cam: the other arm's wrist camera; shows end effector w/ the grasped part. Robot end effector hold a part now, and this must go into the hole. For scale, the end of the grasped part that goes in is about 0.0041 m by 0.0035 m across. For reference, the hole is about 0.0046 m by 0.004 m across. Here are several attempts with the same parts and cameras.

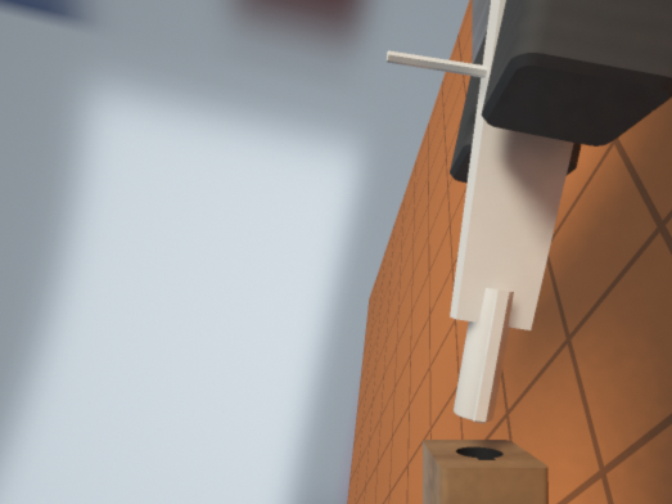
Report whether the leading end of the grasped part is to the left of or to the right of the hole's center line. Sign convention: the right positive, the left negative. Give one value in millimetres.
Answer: -0.5
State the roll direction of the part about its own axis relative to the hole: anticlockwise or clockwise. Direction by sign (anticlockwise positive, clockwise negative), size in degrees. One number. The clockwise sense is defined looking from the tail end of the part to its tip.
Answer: 0

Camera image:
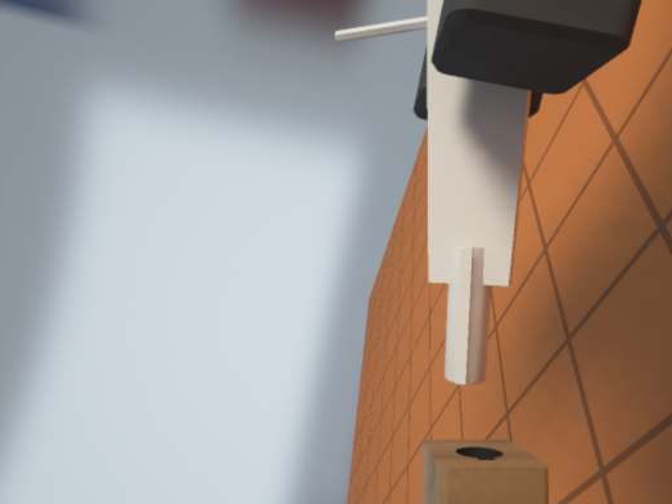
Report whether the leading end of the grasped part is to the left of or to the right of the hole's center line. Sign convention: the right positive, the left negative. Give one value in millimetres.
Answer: -1.2
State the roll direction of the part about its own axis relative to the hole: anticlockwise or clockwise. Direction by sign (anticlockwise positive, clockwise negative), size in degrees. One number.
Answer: -24

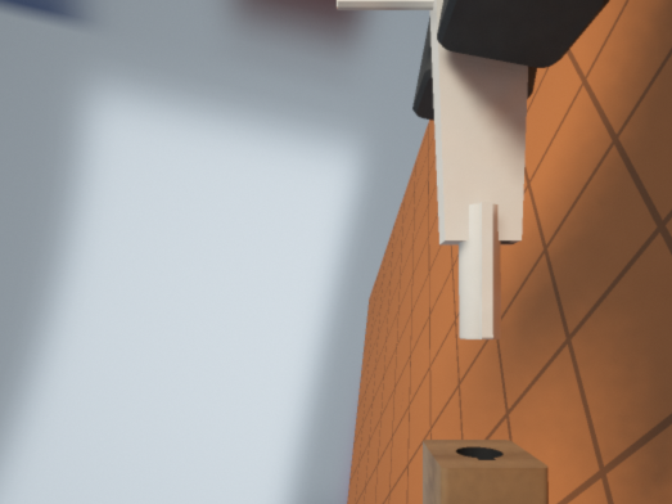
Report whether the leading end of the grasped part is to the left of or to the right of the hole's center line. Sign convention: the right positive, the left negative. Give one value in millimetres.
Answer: 0.1
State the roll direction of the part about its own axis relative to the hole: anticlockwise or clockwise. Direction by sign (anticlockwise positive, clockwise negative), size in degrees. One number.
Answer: 0

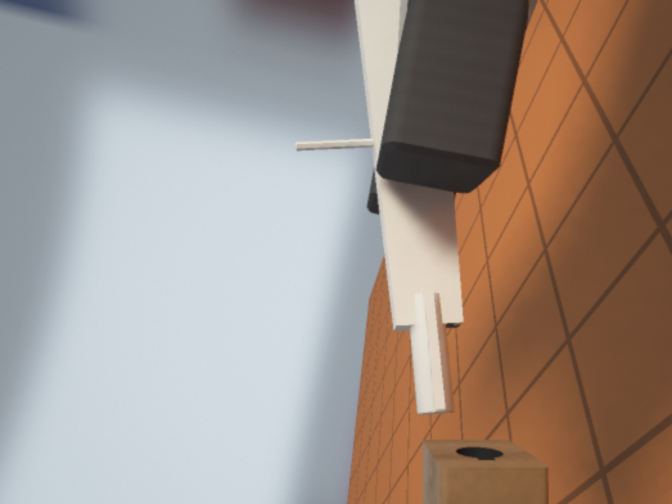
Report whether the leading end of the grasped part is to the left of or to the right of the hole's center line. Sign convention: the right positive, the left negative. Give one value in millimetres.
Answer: -3.8
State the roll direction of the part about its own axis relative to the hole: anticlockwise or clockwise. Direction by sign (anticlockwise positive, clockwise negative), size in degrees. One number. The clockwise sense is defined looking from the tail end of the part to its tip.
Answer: 0

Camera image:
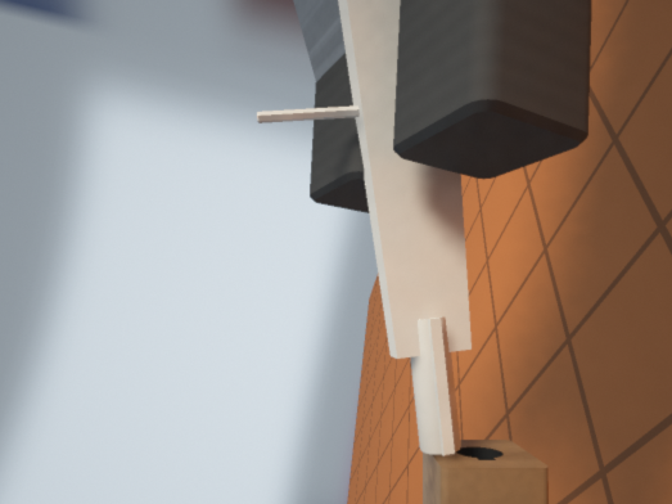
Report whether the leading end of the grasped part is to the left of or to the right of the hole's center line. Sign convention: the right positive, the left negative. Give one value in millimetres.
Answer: -3.3
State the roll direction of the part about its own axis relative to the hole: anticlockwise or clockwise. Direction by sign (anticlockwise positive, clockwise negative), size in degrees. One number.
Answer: 8

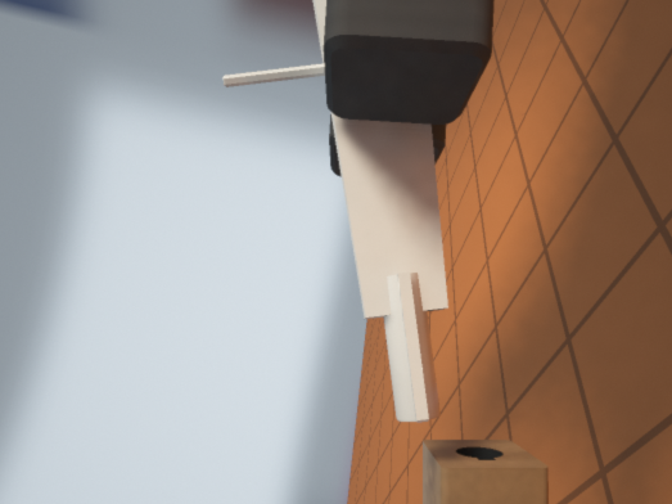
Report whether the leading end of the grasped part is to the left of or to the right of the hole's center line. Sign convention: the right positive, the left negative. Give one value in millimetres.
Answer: -4.9
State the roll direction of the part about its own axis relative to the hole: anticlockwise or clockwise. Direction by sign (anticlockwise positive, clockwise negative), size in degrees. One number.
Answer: 0

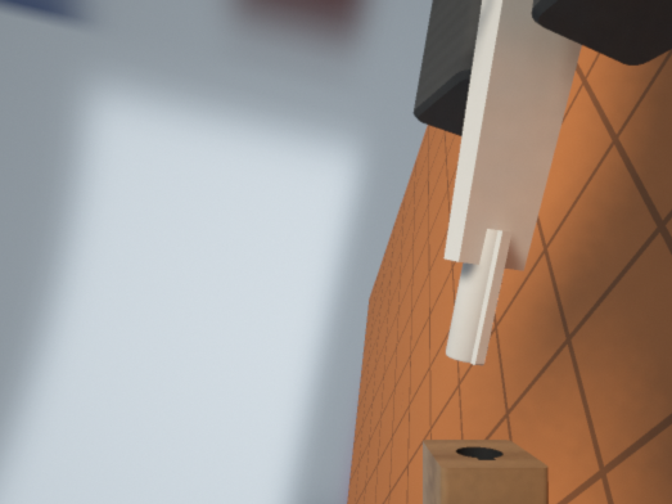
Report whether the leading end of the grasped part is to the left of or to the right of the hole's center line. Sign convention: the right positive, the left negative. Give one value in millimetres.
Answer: -1.2
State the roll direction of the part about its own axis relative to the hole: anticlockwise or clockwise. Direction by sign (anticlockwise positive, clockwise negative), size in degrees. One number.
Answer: 19
